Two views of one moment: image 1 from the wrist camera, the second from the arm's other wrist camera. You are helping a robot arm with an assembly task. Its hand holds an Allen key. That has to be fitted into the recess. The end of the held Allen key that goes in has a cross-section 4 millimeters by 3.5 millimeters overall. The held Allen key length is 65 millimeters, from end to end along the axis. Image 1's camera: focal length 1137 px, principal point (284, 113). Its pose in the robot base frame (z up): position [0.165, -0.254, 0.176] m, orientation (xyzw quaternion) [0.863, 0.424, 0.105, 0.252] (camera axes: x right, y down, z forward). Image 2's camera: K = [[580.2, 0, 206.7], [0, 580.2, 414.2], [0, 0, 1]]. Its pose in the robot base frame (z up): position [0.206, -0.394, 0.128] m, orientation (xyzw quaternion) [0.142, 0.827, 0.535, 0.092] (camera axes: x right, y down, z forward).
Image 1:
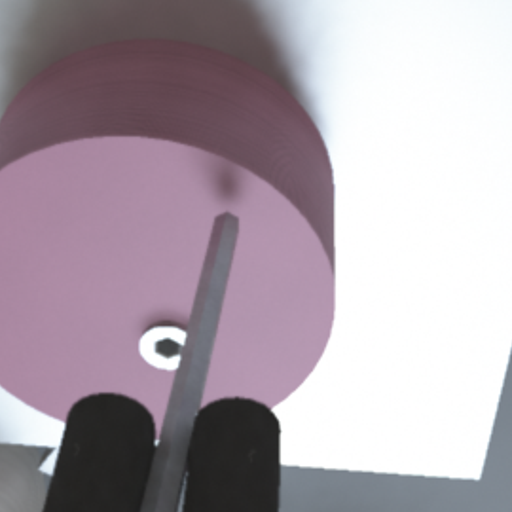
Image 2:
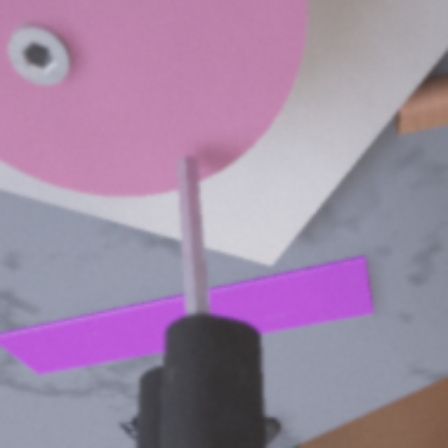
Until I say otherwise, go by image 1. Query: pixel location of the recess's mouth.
(167, 348)
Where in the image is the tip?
(227, 221)
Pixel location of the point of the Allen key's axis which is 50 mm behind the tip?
(164, 489)
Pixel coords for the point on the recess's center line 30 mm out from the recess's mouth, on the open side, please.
(141, 504)
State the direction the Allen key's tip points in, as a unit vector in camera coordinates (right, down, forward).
[0.09, -0.48, 0.87]
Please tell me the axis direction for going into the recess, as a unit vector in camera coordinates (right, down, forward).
[0.03, -0.53, 0.85]
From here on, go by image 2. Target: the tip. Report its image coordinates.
(187, 163)
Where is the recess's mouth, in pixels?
(38, 57)
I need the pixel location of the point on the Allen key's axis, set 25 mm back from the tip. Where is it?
(195, 275)
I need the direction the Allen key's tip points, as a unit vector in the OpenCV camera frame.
[-0.07, -0.89, 0.44]
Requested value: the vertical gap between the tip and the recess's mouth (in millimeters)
1.5 mm
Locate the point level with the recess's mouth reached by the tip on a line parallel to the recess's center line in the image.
(187, 157)
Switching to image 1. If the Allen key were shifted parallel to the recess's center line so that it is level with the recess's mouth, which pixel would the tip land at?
(228, 215)
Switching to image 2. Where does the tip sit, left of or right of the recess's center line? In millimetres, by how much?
Right, 24.9 mm
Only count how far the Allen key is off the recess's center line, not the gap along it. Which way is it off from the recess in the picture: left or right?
Right
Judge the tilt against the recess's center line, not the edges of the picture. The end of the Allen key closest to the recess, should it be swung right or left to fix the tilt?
It should be swung right.
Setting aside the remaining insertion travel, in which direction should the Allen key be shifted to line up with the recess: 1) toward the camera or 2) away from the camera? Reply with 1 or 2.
1
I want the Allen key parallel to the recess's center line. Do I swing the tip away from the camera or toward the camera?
Toward
